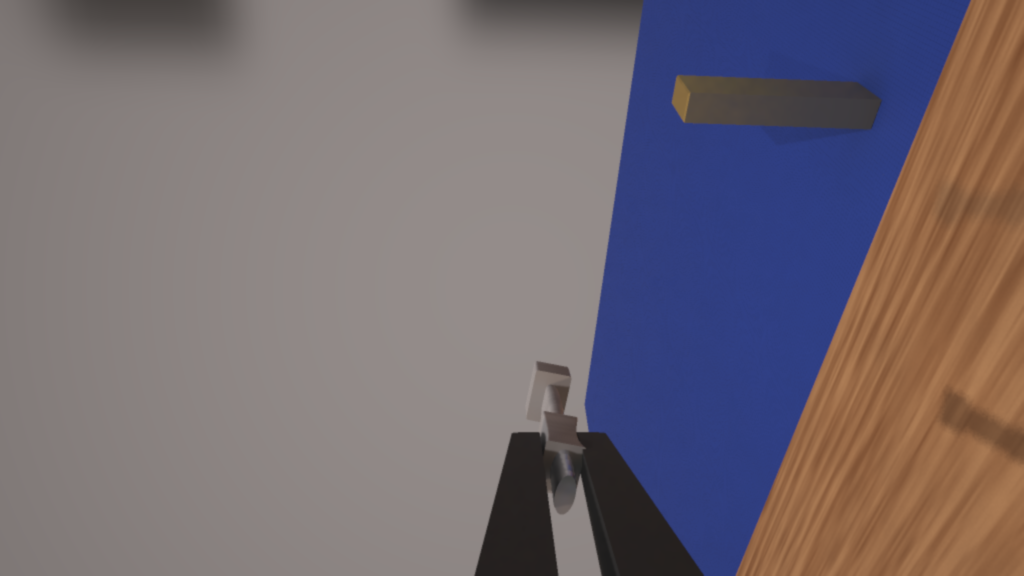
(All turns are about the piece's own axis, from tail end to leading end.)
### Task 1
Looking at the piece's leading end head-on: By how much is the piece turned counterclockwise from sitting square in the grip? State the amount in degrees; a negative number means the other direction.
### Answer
+11

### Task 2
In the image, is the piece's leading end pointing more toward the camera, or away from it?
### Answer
Away

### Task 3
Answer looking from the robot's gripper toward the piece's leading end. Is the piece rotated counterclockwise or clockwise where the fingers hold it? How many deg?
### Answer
11° clockwise

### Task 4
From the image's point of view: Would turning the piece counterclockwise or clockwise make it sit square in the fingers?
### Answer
Counterclockwise
